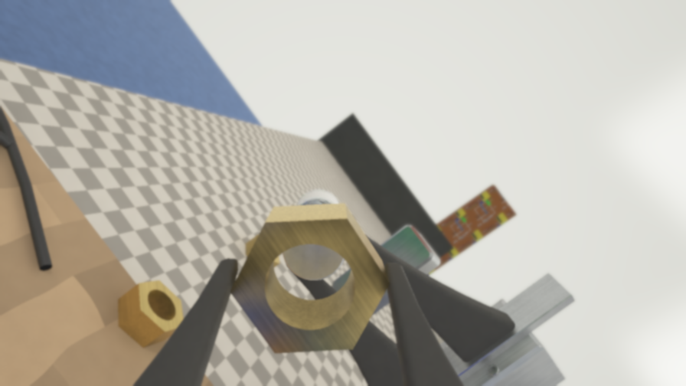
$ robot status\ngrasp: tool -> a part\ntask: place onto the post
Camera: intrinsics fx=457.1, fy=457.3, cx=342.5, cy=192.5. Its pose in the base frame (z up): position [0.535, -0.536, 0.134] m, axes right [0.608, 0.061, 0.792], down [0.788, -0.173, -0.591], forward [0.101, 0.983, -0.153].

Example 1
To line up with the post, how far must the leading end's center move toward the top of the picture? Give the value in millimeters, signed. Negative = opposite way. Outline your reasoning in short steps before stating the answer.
Leading end at [312, 263], post at [314, 249]
Gap along the axis ≈ 15.0 mm
Pushed straight on, it lands at [314, 250]
Its miss has a component of 1.0 px toward the bottom of the picture
Scale that way ≈ 3.28 px/mm
Offset = 1.0 / 3.28 = 0.3 mm
So: 0.3
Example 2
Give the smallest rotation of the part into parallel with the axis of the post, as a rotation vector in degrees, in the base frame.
[-3, 0, -3]
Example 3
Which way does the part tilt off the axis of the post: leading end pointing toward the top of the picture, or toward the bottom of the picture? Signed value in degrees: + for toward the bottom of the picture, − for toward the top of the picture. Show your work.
Leading end at [312, 263]
10 mm back along its center line: [311, 276]
If it were straight, that would be at [311, 273]
The difference has a component of 3.4 px toward the bottom of the picture
At about 3.98 px/mm, that's 3.4 / 3.98 = 0.9 mm
Its tail end leans asin(0.9 / 10) = 5° that way, so its leading end points toward the top of the picture
So: -5
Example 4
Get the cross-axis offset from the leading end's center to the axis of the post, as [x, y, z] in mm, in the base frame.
[-0.2, 0.0, 0.2]
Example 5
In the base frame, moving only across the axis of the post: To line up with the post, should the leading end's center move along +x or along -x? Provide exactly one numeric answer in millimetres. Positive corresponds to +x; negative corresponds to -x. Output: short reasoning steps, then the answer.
Move right ≈ 0.0 mm, along [0.61, 0.10, 0.79]
Move toward the bottom of the picture ≈ -0.3 mm, along [0.79, -0.08, -0.60]
x: 0.0 × 0.61 + -0.3 × 0.79 = -0.2 mm
So: -0.2
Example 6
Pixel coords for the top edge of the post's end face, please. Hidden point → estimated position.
[314, 219]
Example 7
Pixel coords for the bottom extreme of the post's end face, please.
[314, 279]
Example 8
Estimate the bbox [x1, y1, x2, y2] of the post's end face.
[284, 220, 344, 279]
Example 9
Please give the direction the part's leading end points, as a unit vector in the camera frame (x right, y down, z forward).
[-0.03, -0.18, 0.98]
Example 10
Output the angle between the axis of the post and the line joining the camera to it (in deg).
13
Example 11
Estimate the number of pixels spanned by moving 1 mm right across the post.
3.3
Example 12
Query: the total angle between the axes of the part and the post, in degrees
5
